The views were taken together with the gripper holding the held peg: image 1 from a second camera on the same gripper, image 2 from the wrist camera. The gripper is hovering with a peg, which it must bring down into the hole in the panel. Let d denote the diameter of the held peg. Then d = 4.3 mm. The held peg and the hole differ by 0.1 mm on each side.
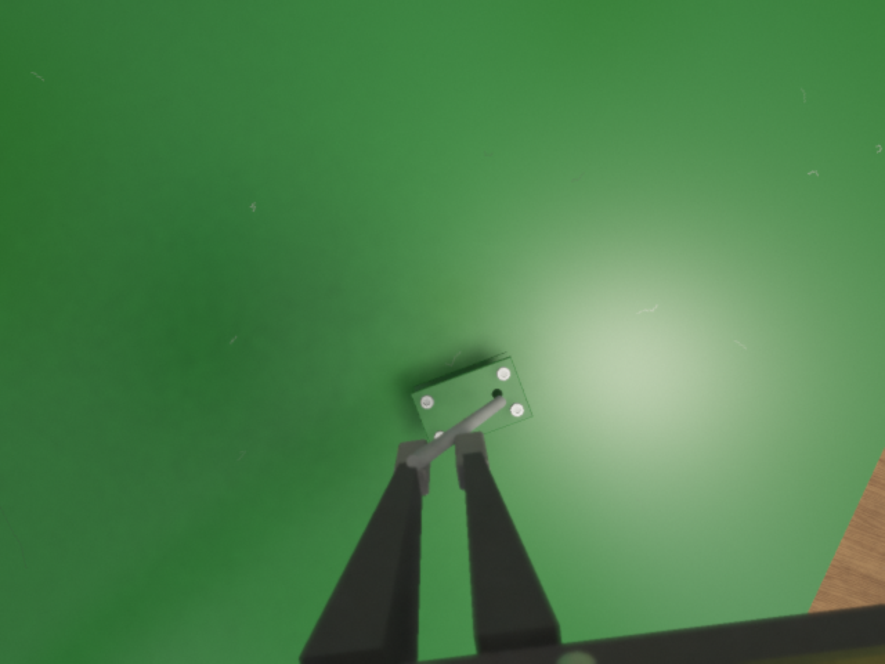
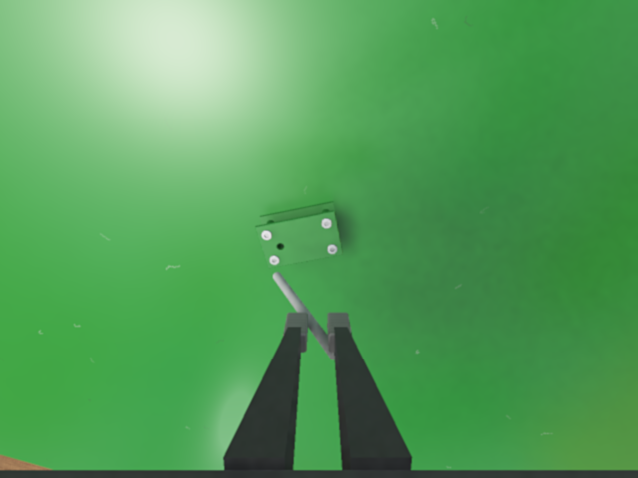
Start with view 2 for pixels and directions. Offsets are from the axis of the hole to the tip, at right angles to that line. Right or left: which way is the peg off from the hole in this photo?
It's off to the right.
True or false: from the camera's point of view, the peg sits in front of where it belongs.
False
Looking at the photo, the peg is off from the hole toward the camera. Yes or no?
No
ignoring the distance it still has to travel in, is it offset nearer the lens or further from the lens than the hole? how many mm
further from the lens, 2.6 mm
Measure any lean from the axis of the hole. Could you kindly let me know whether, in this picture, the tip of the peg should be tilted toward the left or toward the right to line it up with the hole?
The tip should be tilted toward the right.
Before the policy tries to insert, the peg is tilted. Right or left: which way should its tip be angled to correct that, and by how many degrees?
Right, 26 degrees
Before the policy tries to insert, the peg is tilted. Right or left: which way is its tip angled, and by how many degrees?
Left, 26 degrees
